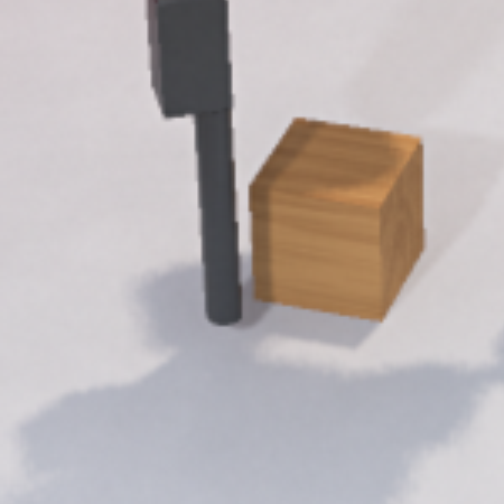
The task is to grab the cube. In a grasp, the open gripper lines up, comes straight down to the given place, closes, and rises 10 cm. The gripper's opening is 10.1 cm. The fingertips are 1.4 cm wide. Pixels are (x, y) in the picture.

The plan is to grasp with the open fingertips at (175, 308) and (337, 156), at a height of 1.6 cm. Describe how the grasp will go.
A finger catches its edge, and pushes it aside.
